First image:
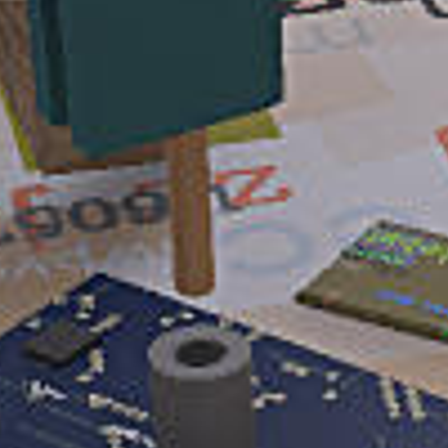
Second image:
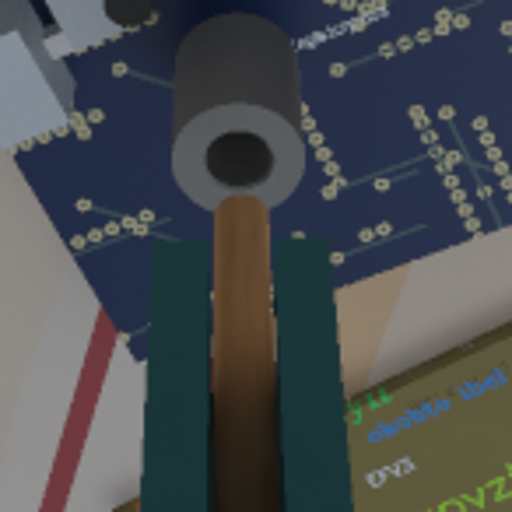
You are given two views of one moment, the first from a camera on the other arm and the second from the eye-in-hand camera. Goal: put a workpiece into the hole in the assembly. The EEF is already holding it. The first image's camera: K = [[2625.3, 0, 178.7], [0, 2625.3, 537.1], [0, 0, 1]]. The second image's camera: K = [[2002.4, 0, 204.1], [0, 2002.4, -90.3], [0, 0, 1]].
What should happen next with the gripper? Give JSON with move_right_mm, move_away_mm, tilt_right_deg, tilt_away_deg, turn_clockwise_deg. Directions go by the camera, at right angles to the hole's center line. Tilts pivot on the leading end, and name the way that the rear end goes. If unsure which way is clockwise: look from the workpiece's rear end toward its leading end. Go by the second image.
{"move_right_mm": -0.2, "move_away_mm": 0.1, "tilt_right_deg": 0, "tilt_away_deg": 0, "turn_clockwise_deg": 0}
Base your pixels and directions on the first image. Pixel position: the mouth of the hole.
[199, 352]
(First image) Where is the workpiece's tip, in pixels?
[194, 288]
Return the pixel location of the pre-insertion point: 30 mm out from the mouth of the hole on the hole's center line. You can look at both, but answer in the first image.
[184, 103]
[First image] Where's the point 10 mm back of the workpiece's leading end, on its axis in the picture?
[190, 206]
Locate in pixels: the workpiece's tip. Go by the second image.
[241, 214]
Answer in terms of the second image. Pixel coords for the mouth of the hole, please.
[238, 160]
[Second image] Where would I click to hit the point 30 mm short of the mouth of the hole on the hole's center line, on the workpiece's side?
[242, 395]
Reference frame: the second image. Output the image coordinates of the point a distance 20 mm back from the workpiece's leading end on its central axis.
[244, 377]
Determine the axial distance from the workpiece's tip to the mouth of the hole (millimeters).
8
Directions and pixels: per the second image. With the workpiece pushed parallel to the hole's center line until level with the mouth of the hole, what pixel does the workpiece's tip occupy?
[240, 159]
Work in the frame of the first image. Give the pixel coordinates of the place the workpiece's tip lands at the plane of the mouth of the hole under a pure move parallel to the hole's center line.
[198, 351]
